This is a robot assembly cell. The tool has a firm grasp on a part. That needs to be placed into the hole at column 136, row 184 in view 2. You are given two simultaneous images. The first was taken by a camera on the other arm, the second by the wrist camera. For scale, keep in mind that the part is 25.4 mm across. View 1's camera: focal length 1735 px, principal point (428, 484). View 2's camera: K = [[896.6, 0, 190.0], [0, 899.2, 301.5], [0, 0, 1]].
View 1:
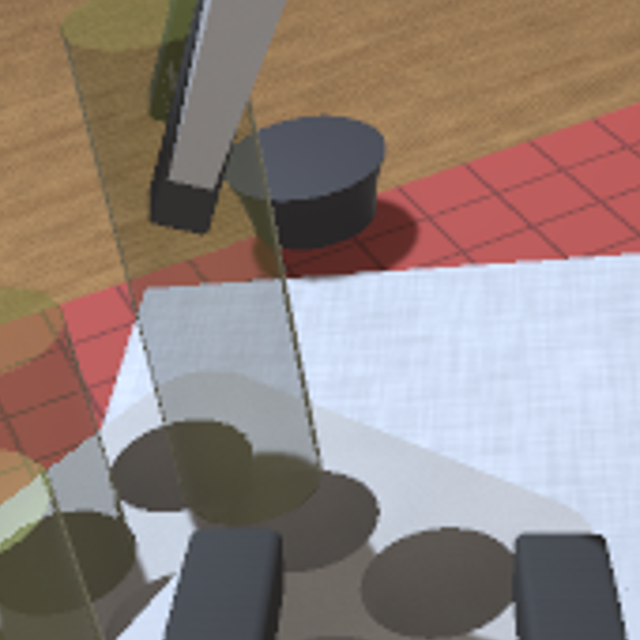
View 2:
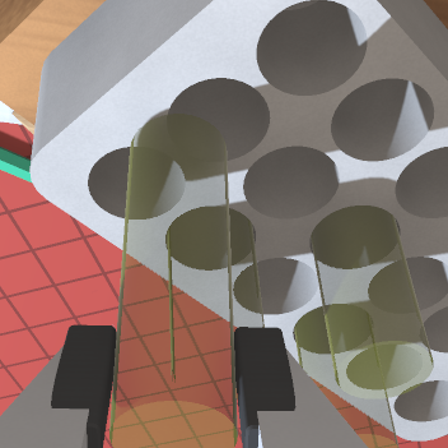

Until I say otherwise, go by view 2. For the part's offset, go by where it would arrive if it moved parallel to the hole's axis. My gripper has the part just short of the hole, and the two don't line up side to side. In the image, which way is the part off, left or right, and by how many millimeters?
Right, 11.4 mm
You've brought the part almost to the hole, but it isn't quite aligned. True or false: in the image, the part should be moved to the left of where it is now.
True
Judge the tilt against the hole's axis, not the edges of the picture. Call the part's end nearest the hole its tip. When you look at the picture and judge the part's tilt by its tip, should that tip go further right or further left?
The tip should go further left.
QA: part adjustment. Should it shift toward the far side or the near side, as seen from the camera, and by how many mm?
Far side, 13.0 mm
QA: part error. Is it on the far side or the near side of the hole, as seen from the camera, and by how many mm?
Near side, 13.0 mm
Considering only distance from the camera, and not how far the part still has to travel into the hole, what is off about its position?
It is too close to the camera
